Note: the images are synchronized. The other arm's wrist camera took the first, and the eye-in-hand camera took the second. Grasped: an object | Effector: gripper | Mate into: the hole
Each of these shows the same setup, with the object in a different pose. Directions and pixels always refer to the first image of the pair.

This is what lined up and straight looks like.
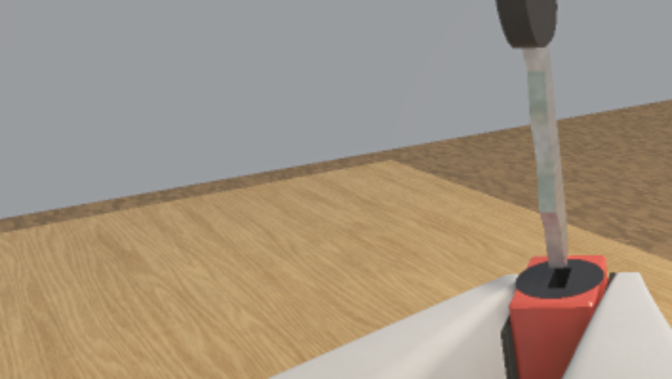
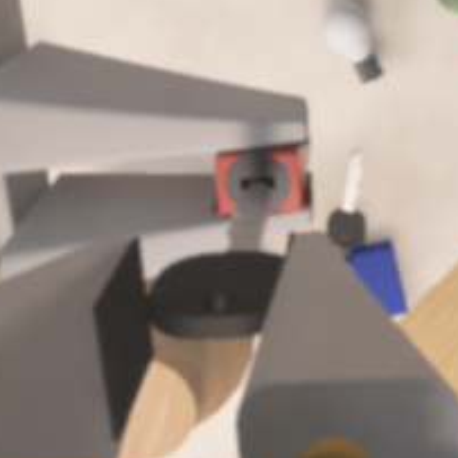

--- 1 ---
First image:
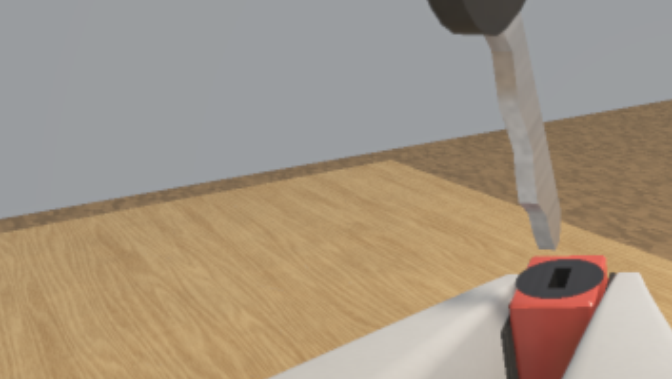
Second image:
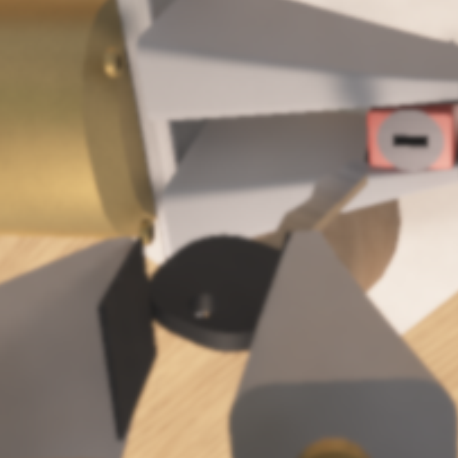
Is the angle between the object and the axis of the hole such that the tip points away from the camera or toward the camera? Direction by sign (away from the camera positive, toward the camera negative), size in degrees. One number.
16
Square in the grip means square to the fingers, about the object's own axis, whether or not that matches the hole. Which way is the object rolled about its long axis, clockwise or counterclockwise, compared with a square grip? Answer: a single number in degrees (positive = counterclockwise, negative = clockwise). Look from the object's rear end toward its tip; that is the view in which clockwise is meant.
-8
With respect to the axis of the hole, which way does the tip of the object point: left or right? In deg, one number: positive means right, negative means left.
5
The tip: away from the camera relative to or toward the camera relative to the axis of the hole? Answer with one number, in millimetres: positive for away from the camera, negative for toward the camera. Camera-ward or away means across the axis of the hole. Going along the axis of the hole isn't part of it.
-7.6

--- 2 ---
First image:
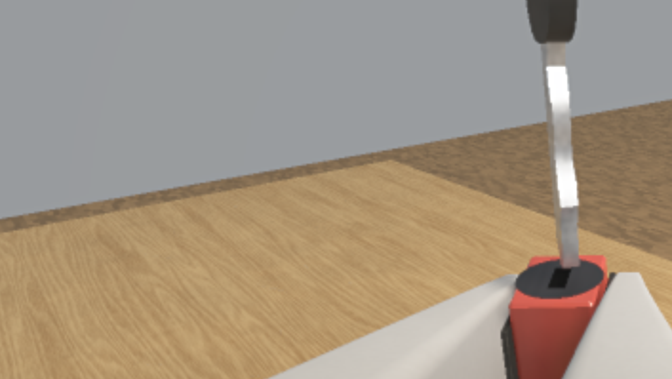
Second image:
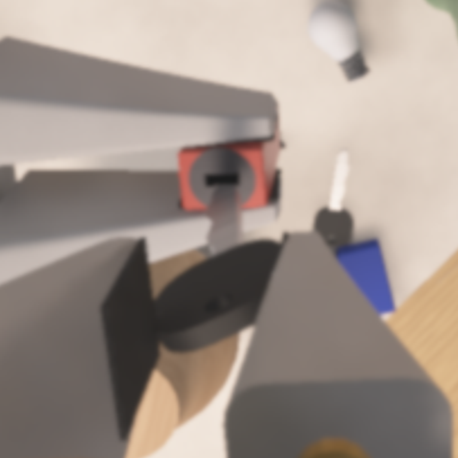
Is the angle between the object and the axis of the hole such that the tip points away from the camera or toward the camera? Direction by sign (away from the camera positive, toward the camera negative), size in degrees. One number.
-8
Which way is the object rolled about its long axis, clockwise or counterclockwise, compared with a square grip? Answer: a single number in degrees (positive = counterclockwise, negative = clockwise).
21
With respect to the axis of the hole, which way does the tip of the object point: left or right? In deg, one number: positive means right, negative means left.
-1

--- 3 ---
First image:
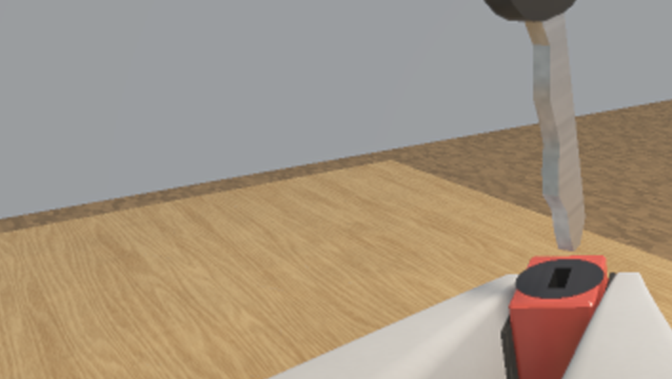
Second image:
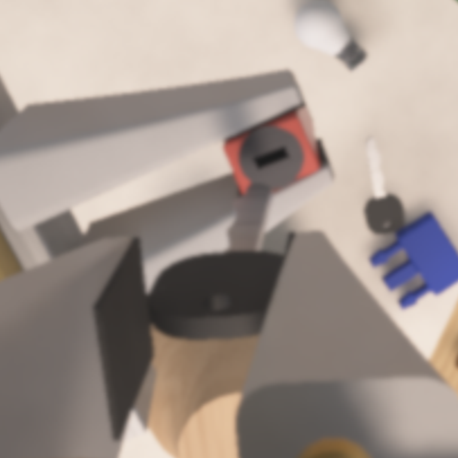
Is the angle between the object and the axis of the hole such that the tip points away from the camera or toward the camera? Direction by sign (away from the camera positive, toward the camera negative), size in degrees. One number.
5
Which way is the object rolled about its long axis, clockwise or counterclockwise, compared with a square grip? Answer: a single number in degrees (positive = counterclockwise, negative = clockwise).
0
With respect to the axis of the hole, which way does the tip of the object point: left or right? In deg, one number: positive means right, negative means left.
1
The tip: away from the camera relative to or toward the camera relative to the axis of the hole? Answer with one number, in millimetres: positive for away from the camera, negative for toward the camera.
-4.2

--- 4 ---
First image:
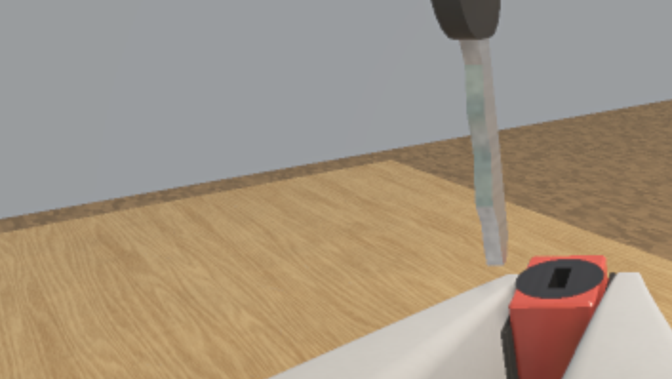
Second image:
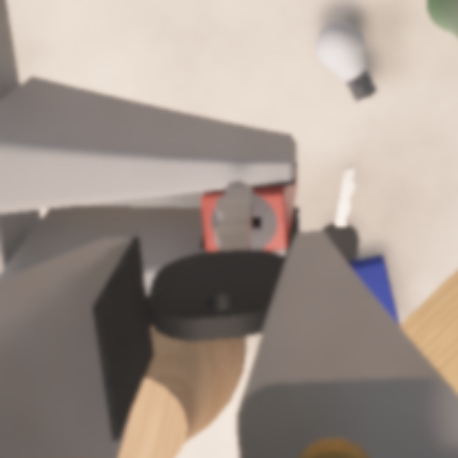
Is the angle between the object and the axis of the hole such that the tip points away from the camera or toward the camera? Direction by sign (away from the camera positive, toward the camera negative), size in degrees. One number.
-5
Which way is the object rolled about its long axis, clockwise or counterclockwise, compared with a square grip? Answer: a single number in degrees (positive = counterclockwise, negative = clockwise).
0
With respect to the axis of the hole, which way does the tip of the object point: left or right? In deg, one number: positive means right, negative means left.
-2
